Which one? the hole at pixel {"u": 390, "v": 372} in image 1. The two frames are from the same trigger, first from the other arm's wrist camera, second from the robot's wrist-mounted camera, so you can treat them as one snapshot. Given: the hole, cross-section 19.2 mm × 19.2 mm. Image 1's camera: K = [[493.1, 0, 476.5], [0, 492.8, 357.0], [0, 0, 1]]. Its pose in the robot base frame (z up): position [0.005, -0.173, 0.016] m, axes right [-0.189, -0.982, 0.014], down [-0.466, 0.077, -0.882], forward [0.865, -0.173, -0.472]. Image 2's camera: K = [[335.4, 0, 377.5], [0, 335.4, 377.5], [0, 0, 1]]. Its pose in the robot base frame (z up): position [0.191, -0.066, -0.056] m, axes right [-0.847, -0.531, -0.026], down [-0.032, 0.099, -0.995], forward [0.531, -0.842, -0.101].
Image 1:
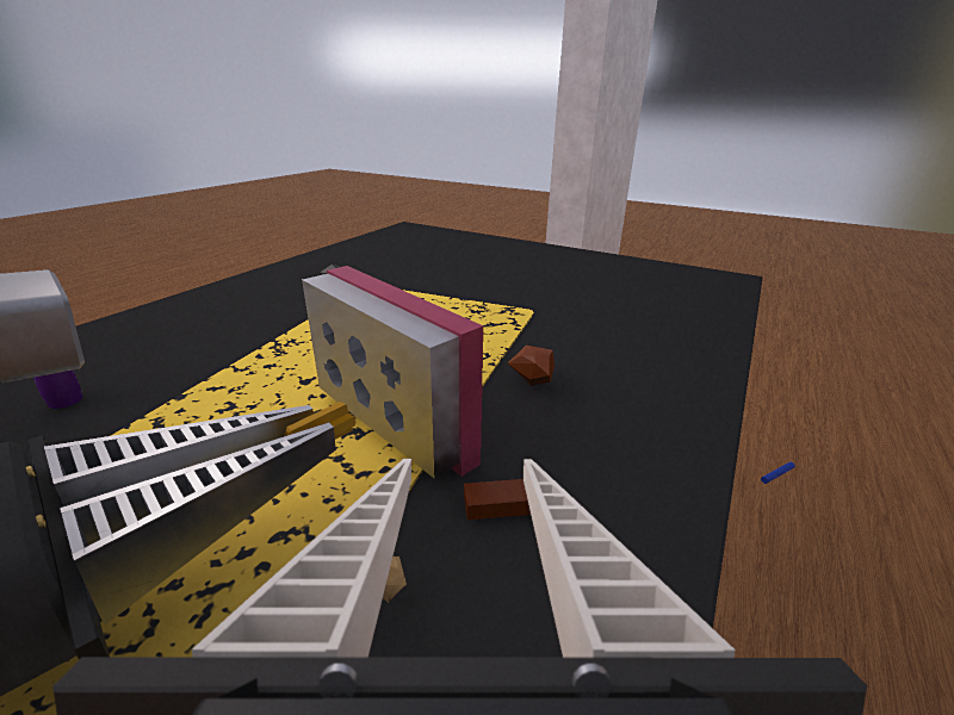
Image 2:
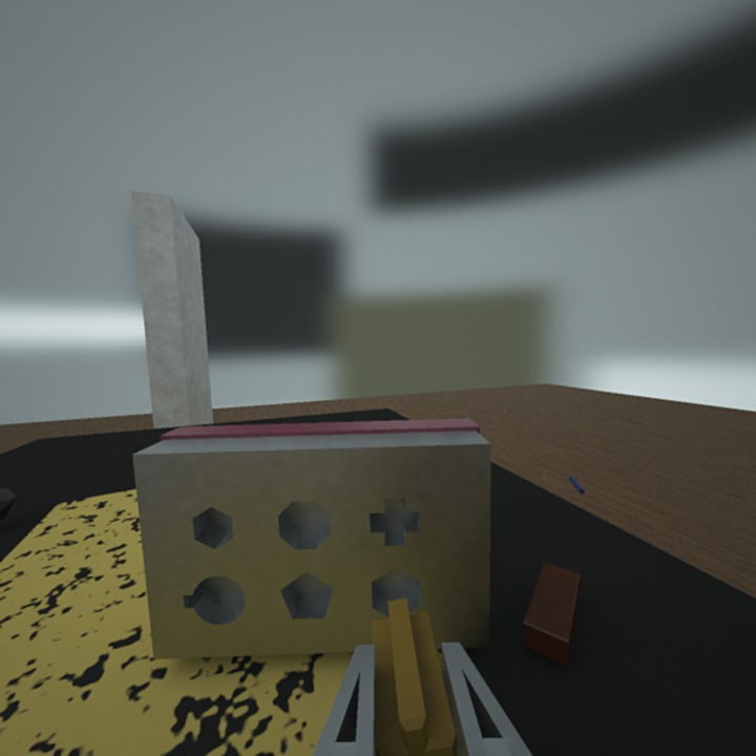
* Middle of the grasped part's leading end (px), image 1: (347, 415)
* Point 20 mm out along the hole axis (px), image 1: (359, 385)
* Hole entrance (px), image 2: (394, 522)
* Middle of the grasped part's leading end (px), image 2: (400, 621)
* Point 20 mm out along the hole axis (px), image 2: (398, 554)
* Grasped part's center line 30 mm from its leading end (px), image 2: (416, 740)
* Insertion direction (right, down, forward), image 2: [-0.02, -0.10, 0.99]
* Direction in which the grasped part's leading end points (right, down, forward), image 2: [-0.05, -0.14, 0.99]
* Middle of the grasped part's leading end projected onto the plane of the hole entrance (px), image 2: (394, 560)
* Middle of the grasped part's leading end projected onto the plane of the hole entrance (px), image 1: (391, 395)

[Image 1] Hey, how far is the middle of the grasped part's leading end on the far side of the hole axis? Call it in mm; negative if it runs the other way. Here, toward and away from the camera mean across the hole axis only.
9.4

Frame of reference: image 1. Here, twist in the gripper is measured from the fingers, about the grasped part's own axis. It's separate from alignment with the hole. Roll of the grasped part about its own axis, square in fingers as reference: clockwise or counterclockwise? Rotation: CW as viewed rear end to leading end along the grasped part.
Counterclockwise

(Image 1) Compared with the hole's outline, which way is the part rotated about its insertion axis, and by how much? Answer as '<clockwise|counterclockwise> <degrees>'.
counterclockwise 7

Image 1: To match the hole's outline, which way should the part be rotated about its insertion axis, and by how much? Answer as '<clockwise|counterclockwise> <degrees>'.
clockwise 7

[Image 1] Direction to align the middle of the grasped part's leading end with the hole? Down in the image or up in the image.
Up

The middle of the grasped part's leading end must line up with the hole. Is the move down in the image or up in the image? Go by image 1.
Up

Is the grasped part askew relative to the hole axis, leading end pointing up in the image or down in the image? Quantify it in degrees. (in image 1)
Up, 3°

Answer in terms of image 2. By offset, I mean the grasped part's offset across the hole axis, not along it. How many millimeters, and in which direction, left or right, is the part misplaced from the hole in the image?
1.7 mm, left

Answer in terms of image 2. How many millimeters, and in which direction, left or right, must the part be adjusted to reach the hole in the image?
1.7 mm, right
